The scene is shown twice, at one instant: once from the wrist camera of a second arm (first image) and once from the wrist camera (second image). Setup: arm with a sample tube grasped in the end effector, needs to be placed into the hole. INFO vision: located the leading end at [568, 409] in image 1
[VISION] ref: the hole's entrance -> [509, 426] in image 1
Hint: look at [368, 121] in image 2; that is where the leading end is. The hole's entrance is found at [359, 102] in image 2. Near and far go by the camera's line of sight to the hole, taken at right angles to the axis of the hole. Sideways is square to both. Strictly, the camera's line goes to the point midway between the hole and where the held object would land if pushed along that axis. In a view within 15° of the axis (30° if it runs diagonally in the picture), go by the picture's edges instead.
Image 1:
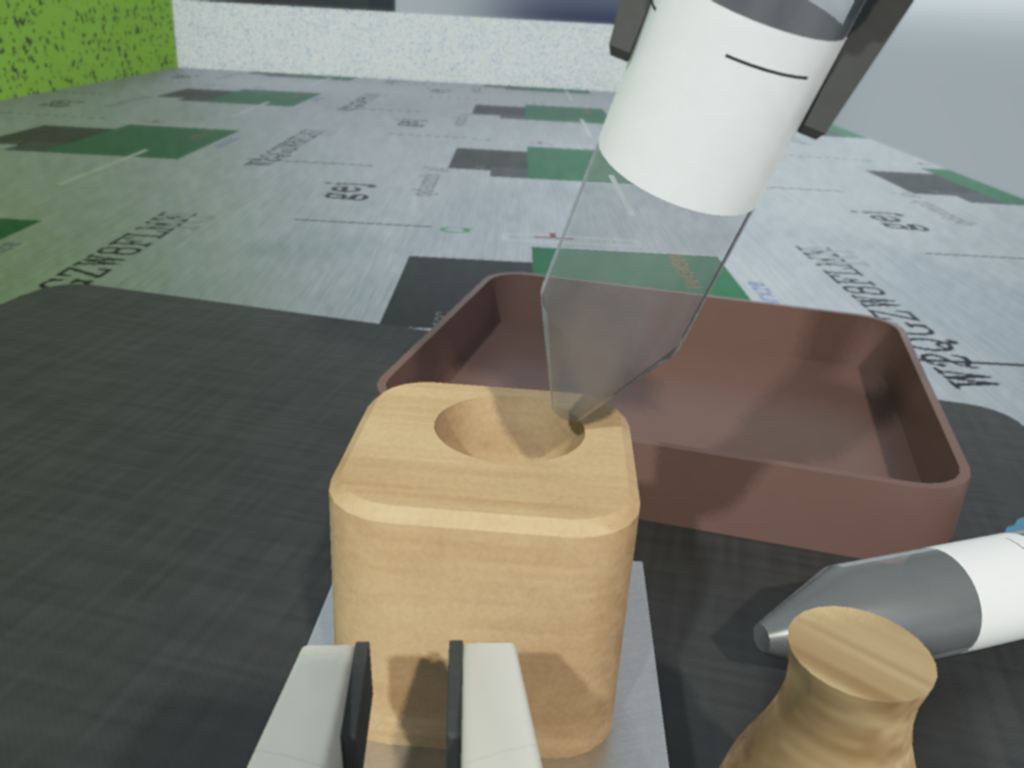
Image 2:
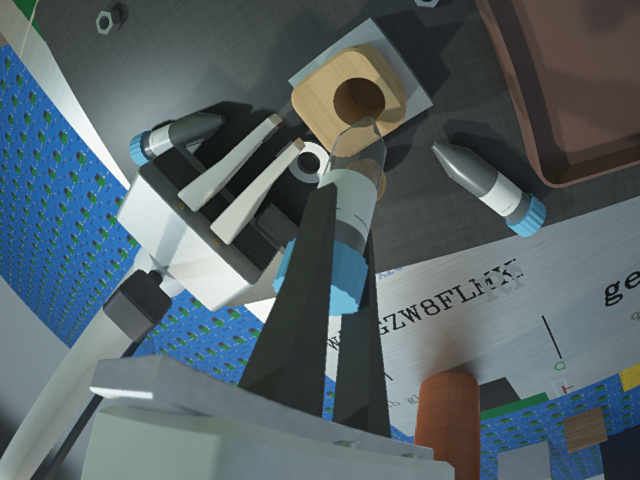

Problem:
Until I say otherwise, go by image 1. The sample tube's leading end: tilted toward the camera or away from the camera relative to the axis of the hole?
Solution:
Away
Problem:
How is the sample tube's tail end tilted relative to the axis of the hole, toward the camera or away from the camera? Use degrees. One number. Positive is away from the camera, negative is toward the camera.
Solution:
-16
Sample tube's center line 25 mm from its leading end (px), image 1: [624, 286]
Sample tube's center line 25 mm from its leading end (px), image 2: [358, 156]
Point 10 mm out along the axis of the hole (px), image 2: [355, 107]
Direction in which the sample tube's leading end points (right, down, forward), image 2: [0.27, -0.82, 0.51]
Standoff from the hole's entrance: 4 mm
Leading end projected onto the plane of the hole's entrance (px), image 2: [369, 118]
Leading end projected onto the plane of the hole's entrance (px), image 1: [566, 432]
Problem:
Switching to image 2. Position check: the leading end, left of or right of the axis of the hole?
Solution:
Right
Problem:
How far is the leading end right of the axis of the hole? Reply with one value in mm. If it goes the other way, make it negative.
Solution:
8
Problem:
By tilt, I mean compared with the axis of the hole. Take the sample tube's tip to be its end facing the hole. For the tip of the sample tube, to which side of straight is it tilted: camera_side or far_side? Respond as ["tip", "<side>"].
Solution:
["tip", "camera_side"]
